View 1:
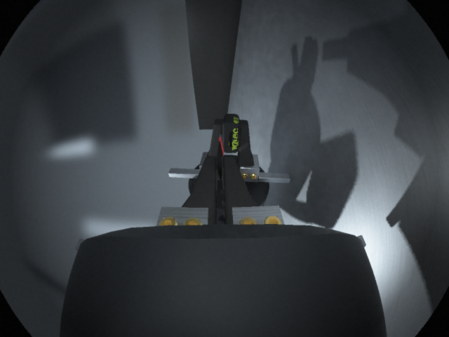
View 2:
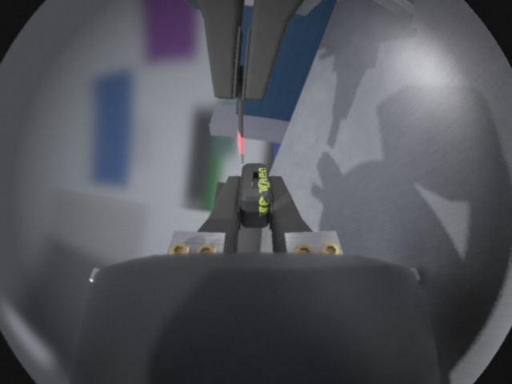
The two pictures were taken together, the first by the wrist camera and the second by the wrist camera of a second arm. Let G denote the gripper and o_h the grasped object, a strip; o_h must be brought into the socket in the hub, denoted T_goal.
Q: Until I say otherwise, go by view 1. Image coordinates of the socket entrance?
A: [230, 139]
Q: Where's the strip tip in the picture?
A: [222, 141]
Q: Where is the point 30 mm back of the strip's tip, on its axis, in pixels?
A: [219, 167]
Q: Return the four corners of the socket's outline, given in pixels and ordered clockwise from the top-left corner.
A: [229, 131], [232, 132], [232, 146], [229, 146]
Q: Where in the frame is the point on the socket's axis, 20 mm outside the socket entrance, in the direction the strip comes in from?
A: [230, 154]
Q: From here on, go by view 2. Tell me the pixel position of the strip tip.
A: [240, 157]
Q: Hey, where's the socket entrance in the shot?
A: [255, 178]
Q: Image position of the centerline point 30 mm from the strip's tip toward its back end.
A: [240, 81]
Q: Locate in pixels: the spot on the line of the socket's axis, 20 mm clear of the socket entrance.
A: [255, 132]
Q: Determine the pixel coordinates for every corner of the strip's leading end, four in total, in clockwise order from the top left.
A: [238, 152], [240, 152], [244, 163], [241, 163]
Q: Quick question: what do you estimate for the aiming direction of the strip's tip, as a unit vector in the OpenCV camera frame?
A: [-0.02, 0.81, 0.59]
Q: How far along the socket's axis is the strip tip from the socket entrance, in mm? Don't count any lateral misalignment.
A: 8 mm
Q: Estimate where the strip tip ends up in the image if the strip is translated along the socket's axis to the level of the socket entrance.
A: [241, 175]
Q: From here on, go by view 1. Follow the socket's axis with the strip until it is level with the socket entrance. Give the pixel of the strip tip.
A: [222, 136]
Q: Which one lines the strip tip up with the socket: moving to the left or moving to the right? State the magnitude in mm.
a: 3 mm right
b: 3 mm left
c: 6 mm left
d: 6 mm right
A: d
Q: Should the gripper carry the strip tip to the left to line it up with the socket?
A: no
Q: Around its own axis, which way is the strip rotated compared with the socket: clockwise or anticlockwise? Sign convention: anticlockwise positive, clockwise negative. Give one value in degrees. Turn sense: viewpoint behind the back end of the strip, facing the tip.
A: 10
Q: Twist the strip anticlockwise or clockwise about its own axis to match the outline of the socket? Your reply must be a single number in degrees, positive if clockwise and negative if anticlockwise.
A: 10
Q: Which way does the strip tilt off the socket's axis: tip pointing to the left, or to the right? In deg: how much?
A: left, 1°
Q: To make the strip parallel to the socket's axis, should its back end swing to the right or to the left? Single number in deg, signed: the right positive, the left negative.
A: -1
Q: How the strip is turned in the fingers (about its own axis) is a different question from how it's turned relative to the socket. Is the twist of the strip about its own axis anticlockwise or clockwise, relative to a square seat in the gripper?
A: anticlockwise
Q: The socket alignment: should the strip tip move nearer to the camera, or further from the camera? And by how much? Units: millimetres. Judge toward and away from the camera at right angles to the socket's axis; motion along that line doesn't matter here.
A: further, 2 mm
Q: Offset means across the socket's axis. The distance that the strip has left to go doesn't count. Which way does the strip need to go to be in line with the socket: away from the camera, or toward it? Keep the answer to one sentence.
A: It needs to go away from the camera.
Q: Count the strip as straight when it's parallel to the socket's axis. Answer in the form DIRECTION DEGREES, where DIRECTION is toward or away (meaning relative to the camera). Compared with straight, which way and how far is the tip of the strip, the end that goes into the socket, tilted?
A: away 3
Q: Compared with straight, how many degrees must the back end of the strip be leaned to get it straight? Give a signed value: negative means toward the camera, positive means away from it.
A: +3°
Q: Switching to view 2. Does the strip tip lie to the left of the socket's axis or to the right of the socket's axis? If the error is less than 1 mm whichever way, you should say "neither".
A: left
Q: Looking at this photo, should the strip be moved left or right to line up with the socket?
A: It should be moved right.
